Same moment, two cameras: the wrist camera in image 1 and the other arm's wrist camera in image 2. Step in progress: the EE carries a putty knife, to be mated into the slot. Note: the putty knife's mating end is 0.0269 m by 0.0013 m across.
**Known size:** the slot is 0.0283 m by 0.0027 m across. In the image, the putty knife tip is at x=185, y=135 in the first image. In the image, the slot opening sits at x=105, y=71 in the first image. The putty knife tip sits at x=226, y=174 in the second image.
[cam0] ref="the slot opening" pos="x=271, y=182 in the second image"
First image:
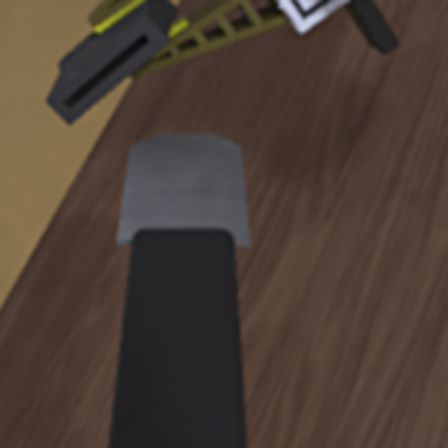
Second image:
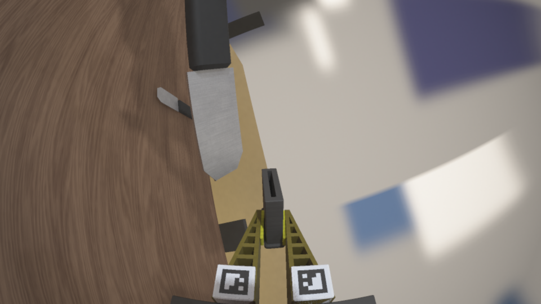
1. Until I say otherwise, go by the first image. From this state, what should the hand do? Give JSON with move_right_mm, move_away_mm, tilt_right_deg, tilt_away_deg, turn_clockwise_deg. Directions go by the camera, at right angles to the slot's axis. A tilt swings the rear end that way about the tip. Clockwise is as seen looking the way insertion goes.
{"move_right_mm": -23.0, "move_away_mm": -9.2, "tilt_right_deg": -1, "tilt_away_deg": -4, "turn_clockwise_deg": -40}
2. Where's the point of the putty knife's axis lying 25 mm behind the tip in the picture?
x=184, y=180
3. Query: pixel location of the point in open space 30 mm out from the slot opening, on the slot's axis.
x=93, y=109
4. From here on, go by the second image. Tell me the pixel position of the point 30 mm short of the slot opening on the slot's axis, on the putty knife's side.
x=270, y=132
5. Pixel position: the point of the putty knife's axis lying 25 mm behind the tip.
x=218, y=127
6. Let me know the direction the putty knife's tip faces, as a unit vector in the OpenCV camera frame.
[0.07, 0.92, 0.38]
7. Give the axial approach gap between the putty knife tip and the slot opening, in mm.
11.0
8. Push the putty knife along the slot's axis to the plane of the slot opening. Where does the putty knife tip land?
x=229, y=191
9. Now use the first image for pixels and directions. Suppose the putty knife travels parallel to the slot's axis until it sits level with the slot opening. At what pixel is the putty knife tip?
x=186, y=121
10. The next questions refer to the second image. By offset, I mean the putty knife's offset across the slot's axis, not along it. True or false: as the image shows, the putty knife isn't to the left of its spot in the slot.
False
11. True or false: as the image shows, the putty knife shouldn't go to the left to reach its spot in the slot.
True
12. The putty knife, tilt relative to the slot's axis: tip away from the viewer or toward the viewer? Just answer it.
Toward
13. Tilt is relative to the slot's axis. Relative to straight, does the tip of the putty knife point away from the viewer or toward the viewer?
toward
